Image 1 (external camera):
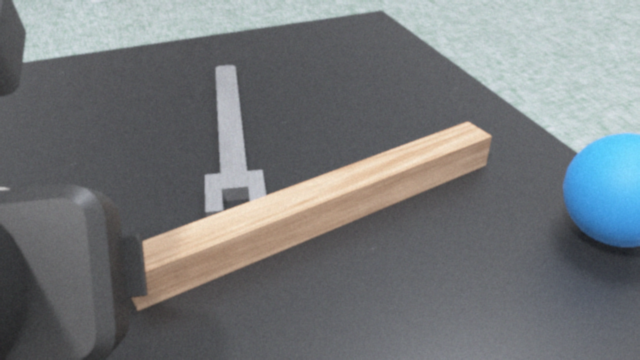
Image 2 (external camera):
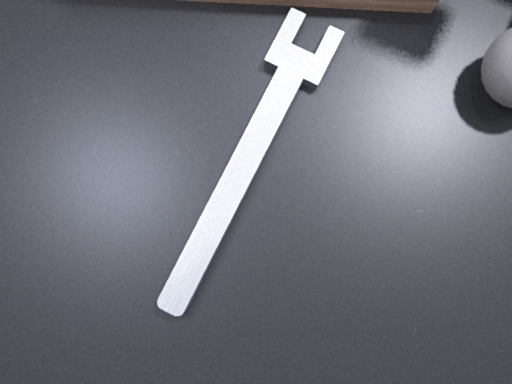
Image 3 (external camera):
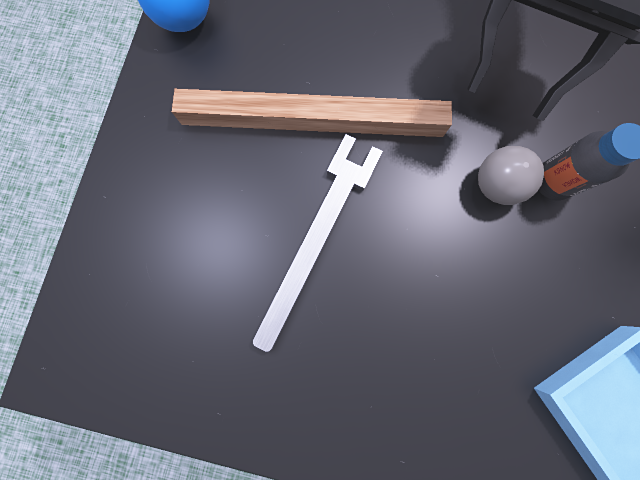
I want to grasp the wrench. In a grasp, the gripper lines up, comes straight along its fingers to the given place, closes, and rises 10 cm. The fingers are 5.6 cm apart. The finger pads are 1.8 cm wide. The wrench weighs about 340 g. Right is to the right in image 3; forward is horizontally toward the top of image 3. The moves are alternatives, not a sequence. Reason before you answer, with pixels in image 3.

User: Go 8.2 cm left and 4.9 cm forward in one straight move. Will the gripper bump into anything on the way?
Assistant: Path of the gripper's tip: (504, 104) to (407, 54)
Height above the table: 4.1 cm to 4.1 cm
Nothing is in the way.
Answer: No.

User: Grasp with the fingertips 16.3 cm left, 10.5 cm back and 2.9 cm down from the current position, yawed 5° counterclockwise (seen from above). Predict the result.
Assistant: Open fingertips: (289, 218) and (347, 239)
Their height above the table: 1.2 cm
Way in: clear.
The fingers overlap it by 0.8 cm from their tips.
Width at the pads: 1.8 cm
Once gripped, the pads press on it about 10° from head-on.
Weight: about 340 g
Center of mass: (319, 232)
The pads can hold that.
Answer: It's held firmly, and lifts cleanly.
